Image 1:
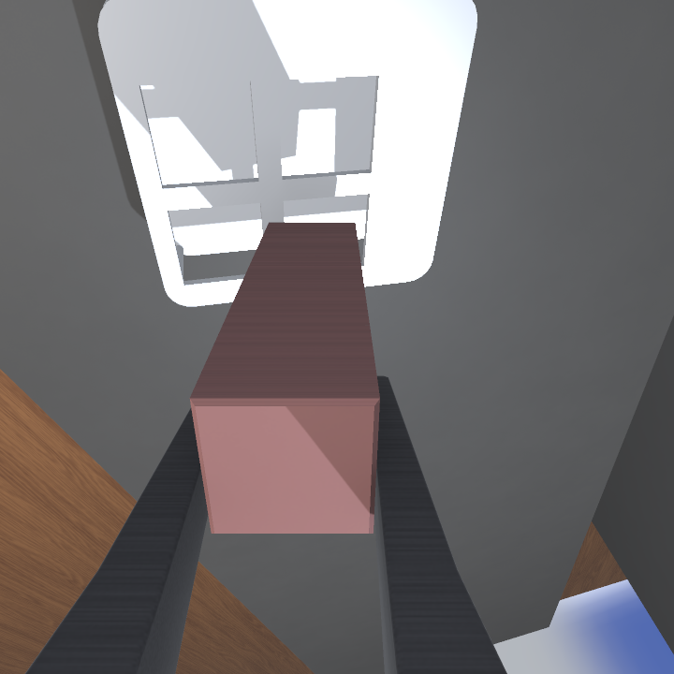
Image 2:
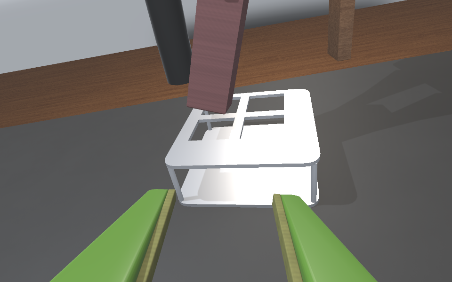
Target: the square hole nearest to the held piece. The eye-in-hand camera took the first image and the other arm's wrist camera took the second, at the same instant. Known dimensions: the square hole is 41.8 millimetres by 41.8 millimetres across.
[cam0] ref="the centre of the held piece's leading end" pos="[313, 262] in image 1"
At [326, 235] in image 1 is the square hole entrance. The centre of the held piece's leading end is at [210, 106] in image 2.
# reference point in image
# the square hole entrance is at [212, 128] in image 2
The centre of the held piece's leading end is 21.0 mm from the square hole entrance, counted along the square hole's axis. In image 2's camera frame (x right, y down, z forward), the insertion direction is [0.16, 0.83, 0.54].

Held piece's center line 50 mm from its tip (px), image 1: [308, 305]
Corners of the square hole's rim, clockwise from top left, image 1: [283, 201], [369, 193], [364, 265], [286, 274]
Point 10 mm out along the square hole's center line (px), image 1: [330, 246]
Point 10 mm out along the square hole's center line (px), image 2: [210, 120]
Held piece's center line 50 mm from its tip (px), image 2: [216, 56]
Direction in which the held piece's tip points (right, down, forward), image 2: [-0.15, 0.91, 0.39]
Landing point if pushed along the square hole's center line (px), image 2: [214, 123]
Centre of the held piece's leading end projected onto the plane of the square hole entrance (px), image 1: [305, 238]
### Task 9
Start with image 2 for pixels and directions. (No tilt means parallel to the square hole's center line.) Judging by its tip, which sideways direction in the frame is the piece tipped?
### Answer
Left
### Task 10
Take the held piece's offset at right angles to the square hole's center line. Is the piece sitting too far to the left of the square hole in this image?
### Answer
No
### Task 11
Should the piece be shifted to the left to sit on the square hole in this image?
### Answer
Yes
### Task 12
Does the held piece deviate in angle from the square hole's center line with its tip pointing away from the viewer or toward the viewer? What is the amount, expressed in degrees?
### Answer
Toward, 7°
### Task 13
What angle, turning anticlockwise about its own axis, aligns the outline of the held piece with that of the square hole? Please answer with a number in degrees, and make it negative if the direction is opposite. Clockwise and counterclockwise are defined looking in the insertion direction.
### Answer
0
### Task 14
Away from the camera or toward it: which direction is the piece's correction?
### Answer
Toward the camera.
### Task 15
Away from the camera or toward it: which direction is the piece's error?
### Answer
Away from the camera.
